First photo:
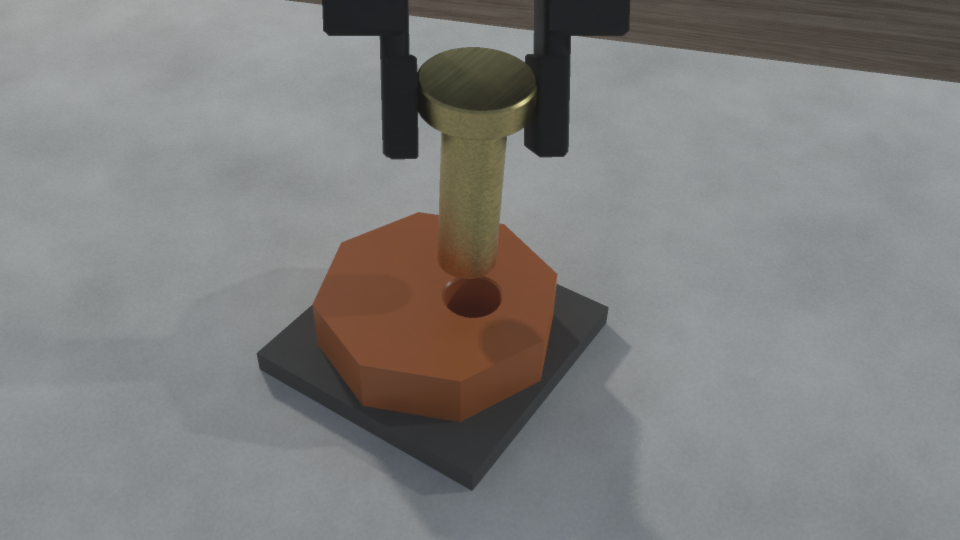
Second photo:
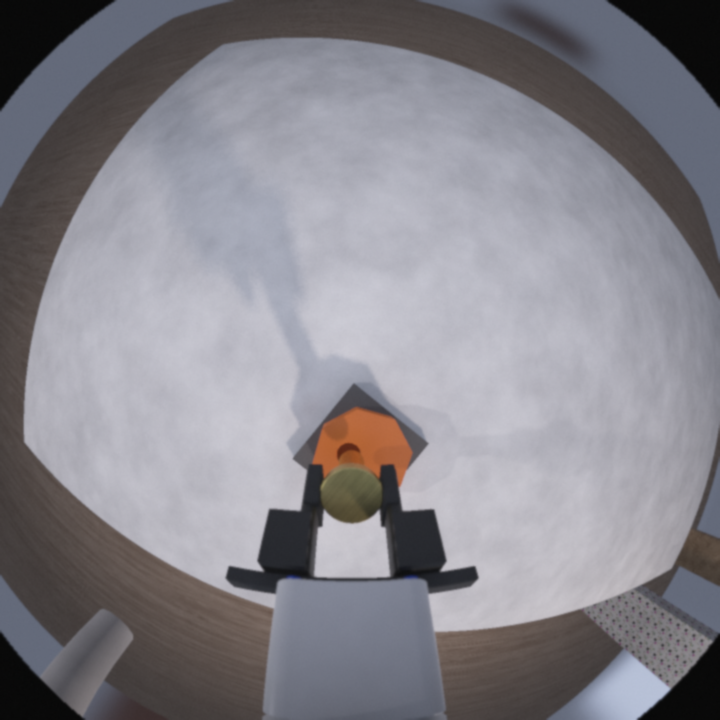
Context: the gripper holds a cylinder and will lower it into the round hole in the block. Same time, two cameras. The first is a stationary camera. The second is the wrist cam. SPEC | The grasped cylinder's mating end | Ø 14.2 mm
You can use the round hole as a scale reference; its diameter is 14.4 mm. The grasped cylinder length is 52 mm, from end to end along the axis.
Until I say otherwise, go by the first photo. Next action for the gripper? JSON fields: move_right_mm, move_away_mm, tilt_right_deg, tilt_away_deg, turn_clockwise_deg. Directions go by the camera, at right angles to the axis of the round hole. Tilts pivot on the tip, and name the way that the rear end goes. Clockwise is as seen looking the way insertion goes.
{"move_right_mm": 1.6, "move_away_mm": -1.5, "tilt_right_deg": -2, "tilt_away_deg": 1, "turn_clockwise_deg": 0}
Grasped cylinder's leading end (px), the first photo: (466, 262)
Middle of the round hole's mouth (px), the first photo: (472, 295)
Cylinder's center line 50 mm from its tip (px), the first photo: (477, 84)
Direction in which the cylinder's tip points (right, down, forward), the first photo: [-0.05, 0.72, 0.69]
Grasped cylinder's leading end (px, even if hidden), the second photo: (351, 461)
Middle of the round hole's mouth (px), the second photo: (348, 454)
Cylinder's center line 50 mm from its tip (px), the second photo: (351, 495)
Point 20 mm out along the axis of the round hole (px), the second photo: (349, 464)
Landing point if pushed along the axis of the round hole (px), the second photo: (351, 457)
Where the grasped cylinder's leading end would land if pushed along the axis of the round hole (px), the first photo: (466, 291)
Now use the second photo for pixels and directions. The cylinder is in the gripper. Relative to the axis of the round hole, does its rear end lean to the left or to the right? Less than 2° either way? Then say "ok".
ok
